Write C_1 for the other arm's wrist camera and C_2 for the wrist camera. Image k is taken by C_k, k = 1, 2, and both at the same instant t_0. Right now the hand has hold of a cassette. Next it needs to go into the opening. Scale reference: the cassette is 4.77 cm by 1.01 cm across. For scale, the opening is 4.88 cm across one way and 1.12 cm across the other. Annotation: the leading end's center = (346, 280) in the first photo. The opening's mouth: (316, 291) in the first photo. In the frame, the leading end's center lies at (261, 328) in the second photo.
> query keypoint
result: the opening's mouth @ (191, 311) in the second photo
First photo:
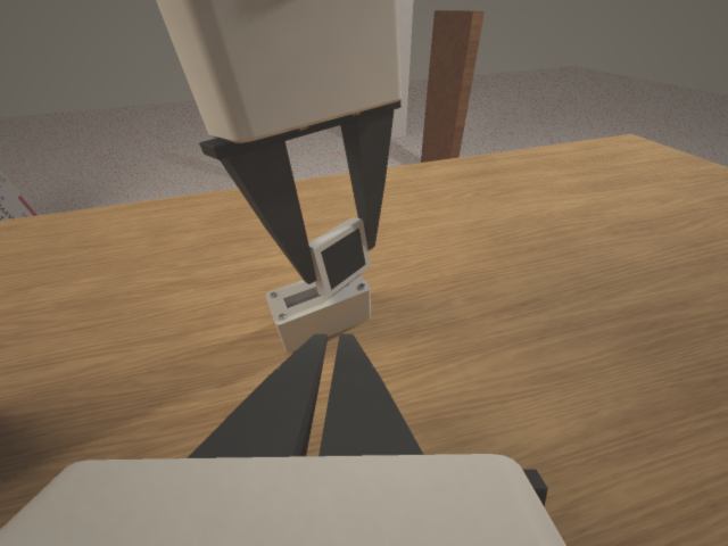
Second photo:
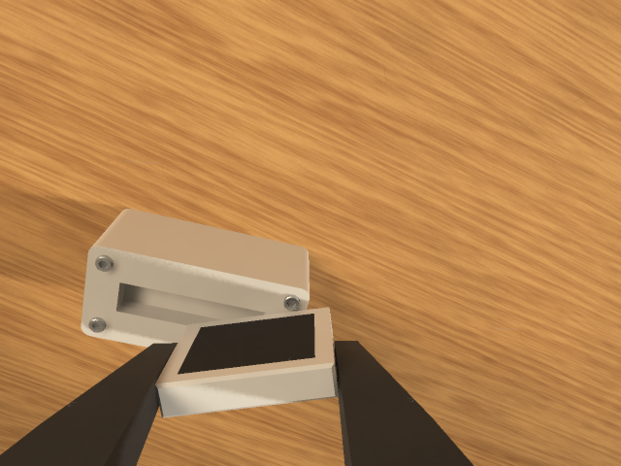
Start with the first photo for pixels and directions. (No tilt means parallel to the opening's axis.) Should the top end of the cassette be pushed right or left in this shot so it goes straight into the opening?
Right.
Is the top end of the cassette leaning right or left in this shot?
Left.
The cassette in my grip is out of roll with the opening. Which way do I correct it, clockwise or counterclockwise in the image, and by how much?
Clockwise, by 21°.
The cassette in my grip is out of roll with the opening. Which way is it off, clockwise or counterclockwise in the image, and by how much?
Counterclockwise, by 21°.
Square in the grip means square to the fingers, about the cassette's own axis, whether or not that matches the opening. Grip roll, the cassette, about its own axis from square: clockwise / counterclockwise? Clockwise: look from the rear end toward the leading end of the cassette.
Counterclockwise
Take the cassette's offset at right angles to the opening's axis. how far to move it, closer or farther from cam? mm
closer, 6.7 mm
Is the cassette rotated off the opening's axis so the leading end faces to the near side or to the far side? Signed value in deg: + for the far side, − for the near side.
-8
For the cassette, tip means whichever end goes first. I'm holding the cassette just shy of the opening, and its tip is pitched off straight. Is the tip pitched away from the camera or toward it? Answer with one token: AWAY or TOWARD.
TOWARD
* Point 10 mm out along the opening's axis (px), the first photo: (315, 281)
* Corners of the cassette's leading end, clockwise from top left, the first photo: (320, 294), (362, 264), (369, 266), (327, 298)
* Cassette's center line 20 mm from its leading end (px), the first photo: (340, 258)
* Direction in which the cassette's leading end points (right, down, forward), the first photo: [0.16, 0.81, 0.56]
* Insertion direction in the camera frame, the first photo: [0.03, 0.75, 0.67]
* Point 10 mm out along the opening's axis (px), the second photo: (185, 328)
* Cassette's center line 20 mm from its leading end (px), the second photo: (255, 354)
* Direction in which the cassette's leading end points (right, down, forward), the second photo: [0.00, -0.22, 0.97]
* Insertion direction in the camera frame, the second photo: [-0.01, -0.39, 0.92]
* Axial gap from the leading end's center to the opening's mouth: 1.1 mm
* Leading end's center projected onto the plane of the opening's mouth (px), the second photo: (261, 326)
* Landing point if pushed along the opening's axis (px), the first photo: (346, 281)
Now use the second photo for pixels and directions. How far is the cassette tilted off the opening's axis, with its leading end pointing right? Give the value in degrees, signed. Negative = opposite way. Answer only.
3
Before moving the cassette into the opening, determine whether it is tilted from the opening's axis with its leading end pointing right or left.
Right
